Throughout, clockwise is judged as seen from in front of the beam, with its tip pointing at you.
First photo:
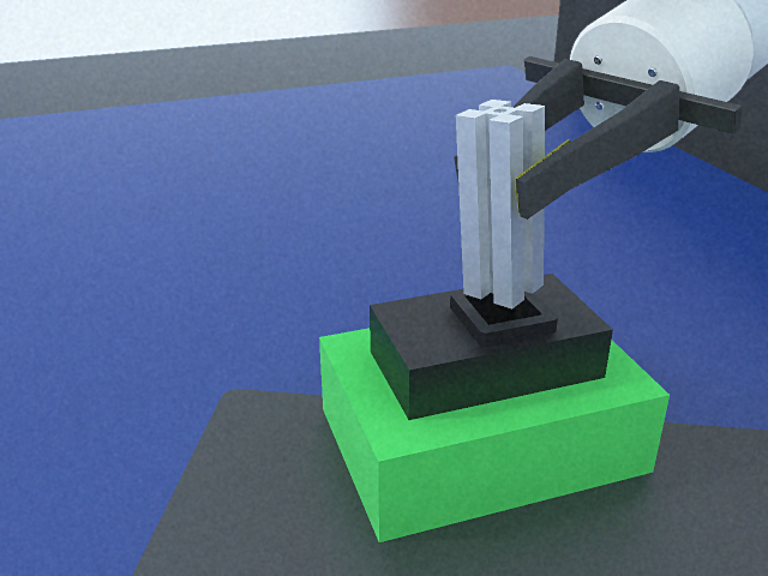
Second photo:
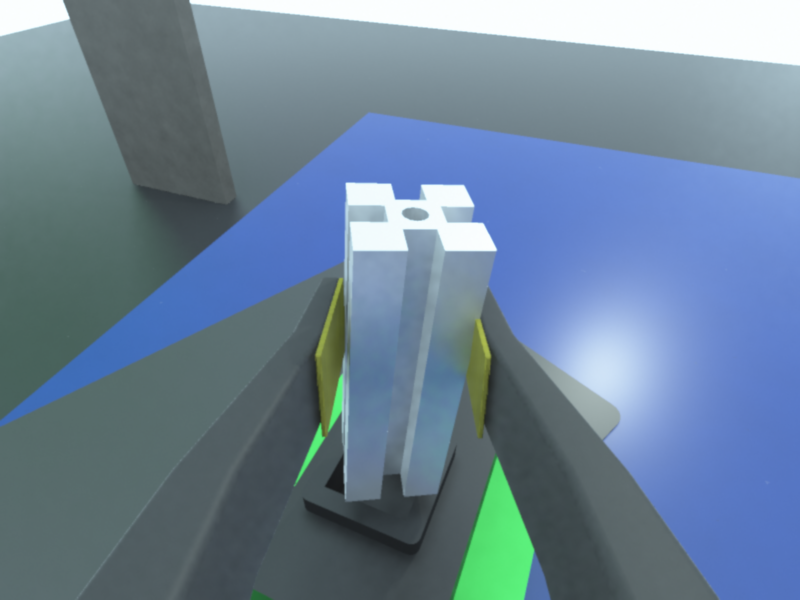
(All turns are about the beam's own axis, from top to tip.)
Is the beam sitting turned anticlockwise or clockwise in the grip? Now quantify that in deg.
8 deg clockwise

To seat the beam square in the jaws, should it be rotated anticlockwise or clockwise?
anticlockwise
